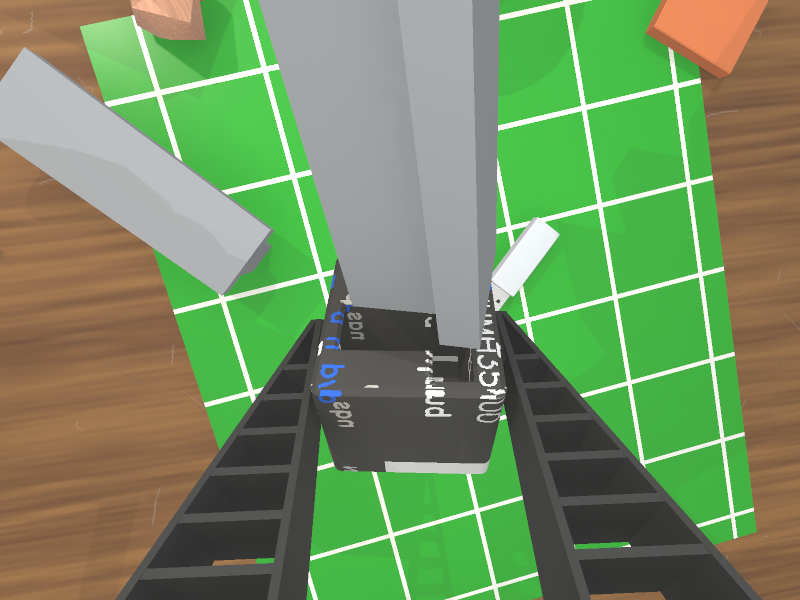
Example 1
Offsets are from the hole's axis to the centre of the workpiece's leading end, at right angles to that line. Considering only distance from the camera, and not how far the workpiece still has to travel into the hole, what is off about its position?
It is too far from the camera
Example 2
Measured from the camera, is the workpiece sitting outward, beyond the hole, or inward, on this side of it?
Outward
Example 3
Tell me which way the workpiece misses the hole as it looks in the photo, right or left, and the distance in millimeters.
Right, 5.0 millimeters
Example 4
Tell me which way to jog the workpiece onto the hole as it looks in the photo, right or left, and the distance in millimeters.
Left, 5.0 millimeters
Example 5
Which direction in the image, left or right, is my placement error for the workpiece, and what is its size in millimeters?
Right, 5.0 mm
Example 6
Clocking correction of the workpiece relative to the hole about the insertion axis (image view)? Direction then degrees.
CCW 12 deg
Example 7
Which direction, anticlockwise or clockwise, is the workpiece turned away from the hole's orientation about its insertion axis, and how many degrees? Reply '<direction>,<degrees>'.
clockwise,12
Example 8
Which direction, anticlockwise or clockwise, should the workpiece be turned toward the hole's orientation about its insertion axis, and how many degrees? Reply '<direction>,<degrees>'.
anticlockwise,12
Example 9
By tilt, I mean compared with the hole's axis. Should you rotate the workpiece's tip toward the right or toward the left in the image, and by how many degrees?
Toward the left, 6°
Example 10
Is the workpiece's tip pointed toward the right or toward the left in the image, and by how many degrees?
Toward the right, 6°
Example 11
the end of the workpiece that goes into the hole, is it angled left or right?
right
